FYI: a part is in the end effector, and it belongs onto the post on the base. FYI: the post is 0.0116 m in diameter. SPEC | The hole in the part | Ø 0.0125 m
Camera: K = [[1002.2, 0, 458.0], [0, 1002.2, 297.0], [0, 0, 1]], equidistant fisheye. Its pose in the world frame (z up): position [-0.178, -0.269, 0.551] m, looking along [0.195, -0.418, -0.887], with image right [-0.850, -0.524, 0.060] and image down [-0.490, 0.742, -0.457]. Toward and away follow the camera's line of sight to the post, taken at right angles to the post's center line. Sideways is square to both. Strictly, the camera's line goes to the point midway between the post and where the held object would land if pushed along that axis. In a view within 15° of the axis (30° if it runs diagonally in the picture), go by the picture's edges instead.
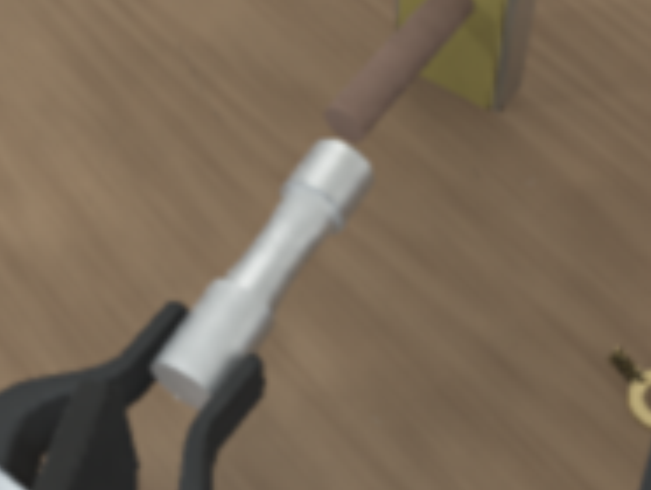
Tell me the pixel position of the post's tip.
(343,125)
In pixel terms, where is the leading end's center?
(343,165)
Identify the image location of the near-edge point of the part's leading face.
(356,150)
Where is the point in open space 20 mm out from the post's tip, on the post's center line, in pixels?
(294,183)
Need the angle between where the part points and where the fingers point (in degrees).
7 degrees
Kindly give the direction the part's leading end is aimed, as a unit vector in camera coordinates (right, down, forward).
[0.43, -0.74, 0.51]
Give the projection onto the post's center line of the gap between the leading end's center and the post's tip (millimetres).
7 mm
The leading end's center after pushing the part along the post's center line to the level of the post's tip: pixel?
(361,144)
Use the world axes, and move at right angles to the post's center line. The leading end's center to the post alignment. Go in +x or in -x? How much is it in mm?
+x, 5 mm
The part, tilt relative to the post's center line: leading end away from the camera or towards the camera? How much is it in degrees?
away, 7 degrees
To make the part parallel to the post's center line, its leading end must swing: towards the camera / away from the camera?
towards
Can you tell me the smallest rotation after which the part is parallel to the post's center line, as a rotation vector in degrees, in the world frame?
[-5, 0, -5]
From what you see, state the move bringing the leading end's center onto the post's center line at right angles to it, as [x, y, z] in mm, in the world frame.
[5.0, 0.0, 4.1]
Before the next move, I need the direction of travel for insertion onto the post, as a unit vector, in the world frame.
[0.00, -1.00, 0.00]
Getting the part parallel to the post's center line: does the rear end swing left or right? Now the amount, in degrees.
left, 3 degrees
